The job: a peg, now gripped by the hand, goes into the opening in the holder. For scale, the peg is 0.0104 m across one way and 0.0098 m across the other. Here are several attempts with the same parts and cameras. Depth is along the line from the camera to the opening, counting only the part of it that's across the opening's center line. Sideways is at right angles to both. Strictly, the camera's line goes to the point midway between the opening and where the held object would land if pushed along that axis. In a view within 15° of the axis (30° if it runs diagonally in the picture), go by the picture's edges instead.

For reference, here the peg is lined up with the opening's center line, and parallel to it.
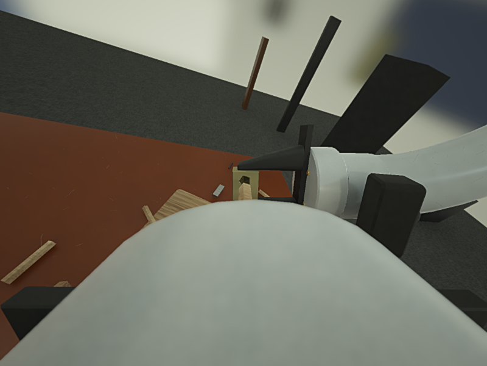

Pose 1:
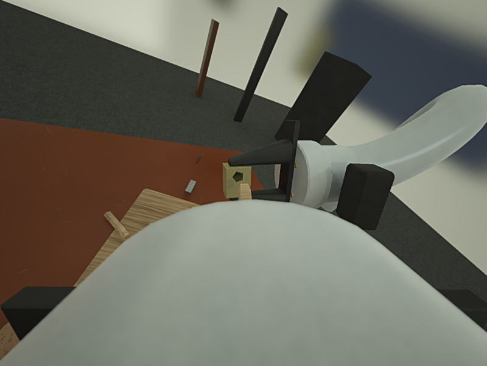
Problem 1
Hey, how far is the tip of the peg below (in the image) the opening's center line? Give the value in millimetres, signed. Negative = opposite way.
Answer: 2

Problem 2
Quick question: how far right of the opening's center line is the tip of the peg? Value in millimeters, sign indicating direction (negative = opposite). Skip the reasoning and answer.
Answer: 0

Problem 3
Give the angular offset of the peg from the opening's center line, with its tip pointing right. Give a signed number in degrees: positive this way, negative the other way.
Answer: 14.2

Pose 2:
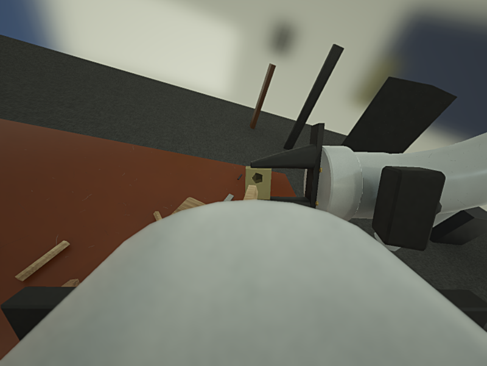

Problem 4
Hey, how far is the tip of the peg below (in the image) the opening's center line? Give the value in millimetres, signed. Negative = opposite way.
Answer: 6

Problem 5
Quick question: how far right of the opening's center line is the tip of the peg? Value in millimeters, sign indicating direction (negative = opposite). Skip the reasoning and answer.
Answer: -6

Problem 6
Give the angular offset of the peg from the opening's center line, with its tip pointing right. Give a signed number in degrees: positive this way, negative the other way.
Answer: 5.5

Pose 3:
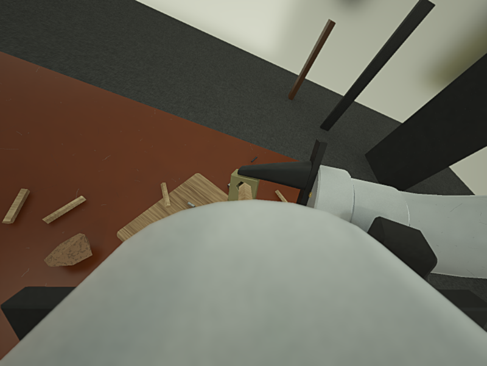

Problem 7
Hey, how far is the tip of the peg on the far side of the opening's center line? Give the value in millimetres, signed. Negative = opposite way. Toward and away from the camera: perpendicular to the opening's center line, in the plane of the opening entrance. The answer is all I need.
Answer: -6

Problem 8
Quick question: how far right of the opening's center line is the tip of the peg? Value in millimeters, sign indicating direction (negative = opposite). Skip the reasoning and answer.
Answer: 3

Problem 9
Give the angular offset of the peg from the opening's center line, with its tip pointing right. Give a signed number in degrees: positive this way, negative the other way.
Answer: -10.2

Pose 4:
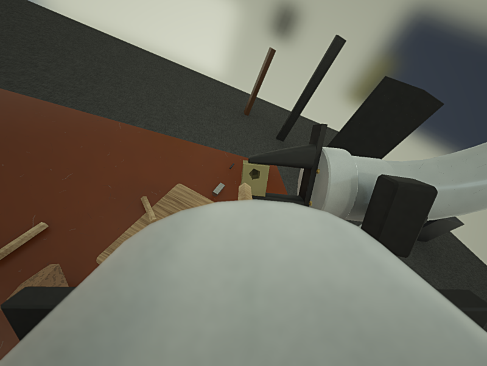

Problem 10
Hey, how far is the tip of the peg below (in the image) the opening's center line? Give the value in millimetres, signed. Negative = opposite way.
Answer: 7

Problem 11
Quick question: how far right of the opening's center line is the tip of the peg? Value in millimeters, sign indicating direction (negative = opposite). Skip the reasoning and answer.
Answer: -11

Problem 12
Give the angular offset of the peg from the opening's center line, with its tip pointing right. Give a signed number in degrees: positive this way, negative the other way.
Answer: 0.2

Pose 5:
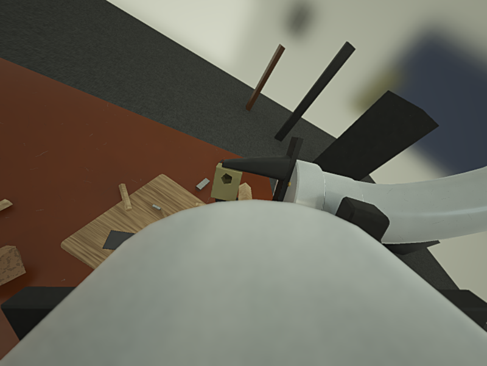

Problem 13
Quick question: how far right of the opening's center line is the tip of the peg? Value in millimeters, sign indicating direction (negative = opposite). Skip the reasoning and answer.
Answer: 18

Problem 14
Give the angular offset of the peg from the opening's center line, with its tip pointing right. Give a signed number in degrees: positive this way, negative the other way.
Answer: 0.0

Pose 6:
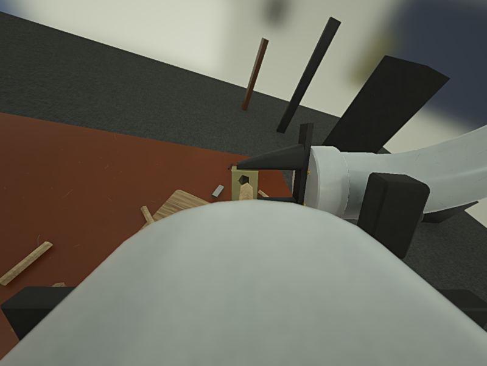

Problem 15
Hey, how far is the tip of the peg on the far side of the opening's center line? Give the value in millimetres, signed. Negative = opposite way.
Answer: 1

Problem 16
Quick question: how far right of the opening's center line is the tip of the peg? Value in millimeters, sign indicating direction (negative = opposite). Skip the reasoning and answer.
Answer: 2

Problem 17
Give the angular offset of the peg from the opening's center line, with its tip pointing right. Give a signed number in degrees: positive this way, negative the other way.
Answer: 2.1

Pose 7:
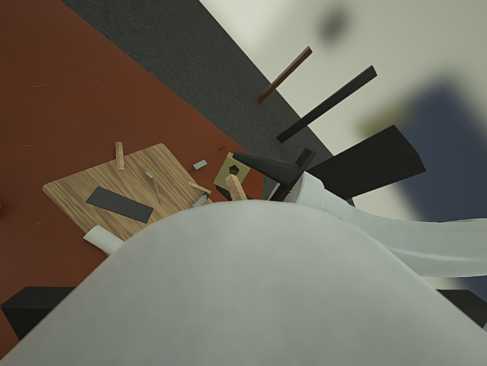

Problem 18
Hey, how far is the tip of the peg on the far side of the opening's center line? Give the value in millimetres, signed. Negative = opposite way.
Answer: 0

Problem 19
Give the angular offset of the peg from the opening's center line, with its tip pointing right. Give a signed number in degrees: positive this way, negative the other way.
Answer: -17.6
